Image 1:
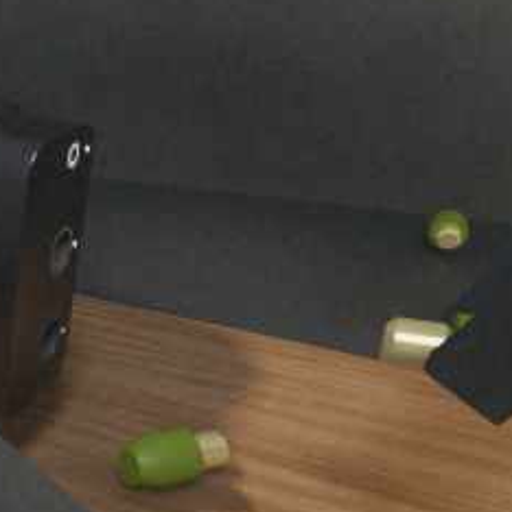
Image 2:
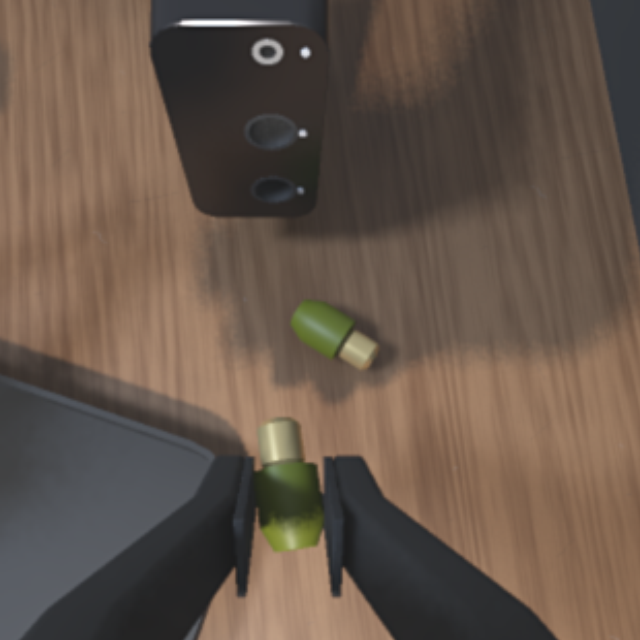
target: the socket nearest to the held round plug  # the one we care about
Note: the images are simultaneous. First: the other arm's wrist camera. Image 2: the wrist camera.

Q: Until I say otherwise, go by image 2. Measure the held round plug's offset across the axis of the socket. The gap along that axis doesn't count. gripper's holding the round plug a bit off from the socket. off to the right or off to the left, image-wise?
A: to the right

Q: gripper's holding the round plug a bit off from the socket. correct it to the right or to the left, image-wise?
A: to the left

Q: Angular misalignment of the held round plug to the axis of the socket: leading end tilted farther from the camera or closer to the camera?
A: farther

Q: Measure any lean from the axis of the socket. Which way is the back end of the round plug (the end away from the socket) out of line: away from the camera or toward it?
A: Toward it

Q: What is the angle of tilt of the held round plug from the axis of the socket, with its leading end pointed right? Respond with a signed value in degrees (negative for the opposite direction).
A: -8

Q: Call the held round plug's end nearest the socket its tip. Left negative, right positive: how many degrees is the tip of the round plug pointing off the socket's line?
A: -8°

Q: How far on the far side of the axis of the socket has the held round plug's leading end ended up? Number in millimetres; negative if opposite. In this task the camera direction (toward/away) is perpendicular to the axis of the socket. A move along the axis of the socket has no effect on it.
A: 3.4

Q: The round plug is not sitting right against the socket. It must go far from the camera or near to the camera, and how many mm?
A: Near to the camera, by 3.4 mm.
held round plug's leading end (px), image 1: (383, 340)
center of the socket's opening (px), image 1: (61, 252)
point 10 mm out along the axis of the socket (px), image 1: (93, 260)
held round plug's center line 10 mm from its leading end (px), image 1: (430, 347)
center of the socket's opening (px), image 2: (271, 132)
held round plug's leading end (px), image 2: (277, 421)
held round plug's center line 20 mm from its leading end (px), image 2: (287, 491)
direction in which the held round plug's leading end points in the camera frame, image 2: [-0.14, -0.97, 0.19]
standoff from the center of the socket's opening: 85.5 mm
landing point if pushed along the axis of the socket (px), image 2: (278, 140)
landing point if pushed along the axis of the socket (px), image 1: (62, 261)

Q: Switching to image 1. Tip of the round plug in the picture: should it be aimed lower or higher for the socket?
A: higher

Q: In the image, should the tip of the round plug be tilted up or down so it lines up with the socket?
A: up
